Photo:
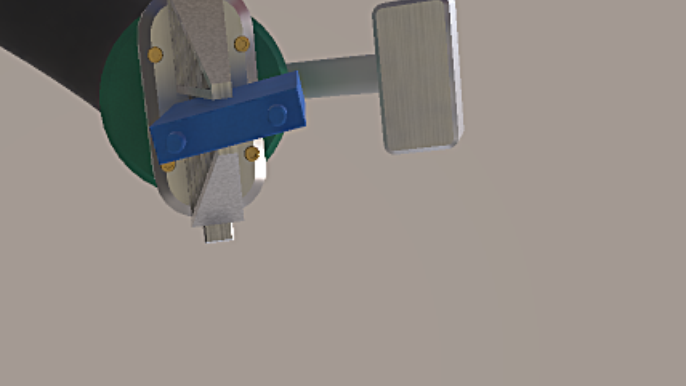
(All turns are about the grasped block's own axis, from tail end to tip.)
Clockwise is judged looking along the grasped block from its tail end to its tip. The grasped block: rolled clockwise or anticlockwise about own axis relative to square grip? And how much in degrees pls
clockwise, 9°

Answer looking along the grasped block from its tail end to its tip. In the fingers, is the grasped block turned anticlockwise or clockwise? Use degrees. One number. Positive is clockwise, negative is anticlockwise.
+9

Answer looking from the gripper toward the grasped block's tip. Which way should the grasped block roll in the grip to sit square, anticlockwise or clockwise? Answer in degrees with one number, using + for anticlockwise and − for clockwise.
+9
